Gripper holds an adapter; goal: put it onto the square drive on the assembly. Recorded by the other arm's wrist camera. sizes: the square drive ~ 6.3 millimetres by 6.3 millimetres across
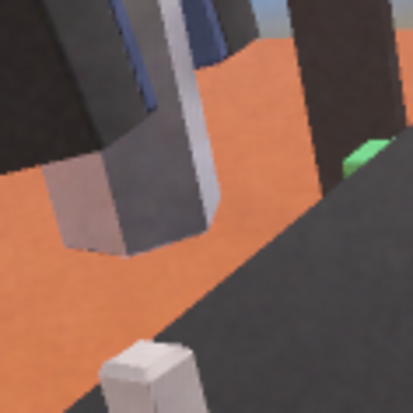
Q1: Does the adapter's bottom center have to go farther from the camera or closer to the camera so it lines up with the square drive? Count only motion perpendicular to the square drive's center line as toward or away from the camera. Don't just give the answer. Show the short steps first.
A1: Bottom at (144, 224), square drive at (142, 353)
Gap along the axis ≈ 11.7 mm
Pushed straight on, it lands at (177, 351)
Its miss has a component of 6.3 px closer to the camera
Scale that way ≈ 4.4 px/mm
Offset = 6.3 / 4.4 = 1.4 mm
Answer: farther
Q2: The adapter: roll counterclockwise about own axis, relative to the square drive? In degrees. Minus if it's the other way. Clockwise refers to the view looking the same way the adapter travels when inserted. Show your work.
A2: Across its bottom, its midline runs from (95, 254) to (189, 196)
Matched to the square drive, that would run from (95, 254) to (190, 196)
So it's rolled about 0°
Answer: 0
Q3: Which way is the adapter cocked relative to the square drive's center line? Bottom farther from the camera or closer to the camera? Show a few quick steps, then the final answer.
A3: Bottom at (144, 224)
10 mm back along its center line: (114, 104)
If it were straight, that would be at (113, 102)
The difference has a component of 1.7 px closer to the camera
At about 2.89 px/mm, that's 1.7 / 2.89 = 0.6 mm
Its tail end leans asin(0.6 / 10) = 3° that way, so its bottom points farther from the camera
Answer: farther
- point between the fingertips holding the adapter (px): (93, 110)
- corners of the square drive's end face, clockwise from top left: (101, 362), (140, 337), (183, 344), (145, 369)
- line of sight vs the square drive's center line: 68 degrees
